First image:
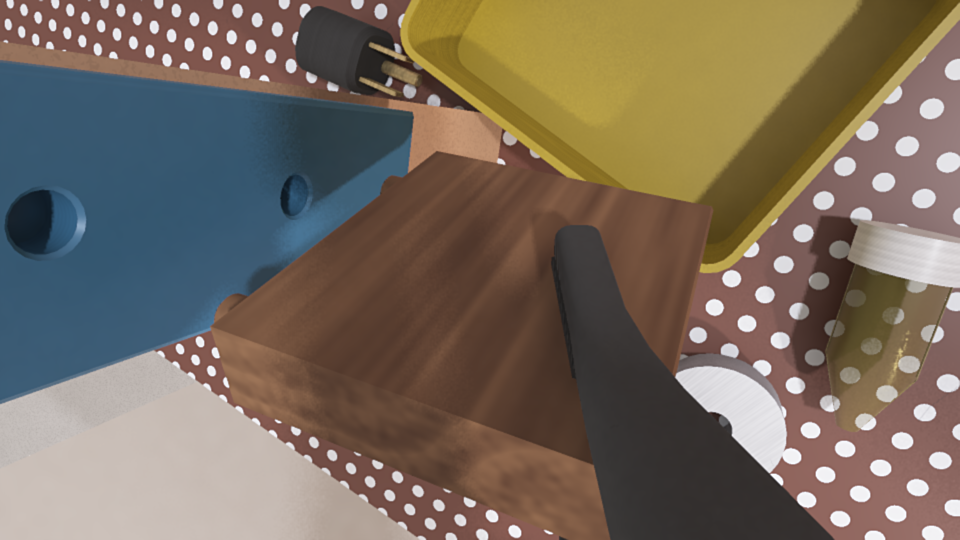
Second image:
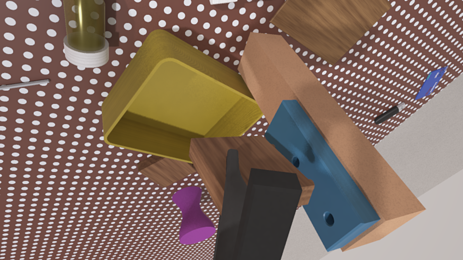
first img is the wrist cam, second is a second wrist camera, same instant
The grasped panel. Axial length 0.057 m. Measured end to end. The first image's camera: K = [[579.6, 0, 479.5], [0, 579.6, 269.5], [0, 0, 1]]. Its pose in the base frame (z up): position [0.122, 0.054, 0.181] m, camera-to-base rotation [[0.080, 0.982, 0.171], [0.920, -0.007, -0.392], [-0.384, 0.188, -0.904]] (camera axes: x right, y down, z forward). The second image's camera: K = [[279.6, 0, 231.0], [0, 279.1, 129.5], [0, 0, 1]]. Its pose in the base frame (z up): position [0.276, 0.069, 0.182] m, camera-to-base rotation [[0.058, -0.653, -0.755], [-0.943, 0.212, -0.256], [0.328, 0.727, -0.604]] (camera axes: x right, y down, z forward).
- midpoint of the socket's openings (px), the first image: x=200, y=206
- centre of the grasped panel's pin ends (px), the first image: x=321, y=242
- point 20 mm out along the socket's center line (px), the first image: x=315, y=235
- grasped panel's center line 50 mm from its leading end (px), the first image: x=626, y=327
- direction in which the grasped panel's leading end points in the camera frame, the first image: [-0.91, -0.25, 0.32]
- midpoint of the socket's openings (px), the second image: x=310, y=188
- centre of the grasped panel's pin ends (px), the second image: x=290, y=165
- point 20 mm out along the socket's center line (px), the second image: x=284, y=193
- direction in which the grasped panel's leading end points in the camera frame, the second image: [0.90, -0.02, 0.43]
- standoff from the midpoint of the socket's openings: 9.6 mm
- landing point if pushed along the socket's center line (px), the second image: x=302, y=163
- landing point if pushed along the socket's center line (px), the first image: x=274, y=231
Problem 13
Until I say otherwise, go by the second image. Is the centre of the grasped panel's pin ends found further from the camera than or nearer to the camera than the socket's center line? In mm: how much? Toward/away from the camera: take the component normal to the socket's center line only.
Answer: further, 2.6 mm
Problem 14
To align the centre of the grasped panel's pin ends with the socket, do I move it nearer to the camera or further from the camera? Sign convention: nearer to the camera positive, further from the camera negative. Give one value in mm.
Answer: 2.6
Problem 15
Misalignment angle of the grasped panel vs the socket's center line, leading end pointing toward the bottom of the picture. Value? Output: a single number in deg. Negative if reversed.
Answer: 1
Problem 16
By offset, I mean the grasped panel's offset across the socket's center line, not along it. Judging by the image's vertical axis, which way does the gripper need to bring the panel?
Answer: Down
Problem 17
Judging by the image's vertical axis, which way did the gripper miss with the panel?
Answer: Up
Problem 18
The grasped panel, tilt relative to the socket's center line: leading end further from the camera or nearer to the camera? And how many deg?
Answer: further, 1°
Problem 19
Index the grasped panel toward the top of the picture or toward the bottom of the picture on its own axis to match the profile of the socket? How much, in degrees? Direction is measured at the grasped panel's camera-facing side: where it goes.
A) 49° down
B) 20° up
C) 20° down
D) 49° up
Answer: C
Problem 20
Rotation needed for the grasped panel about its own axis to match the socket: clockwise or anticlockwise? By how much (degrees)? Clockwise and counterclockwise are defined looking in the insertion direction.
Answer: clockwise, 20°
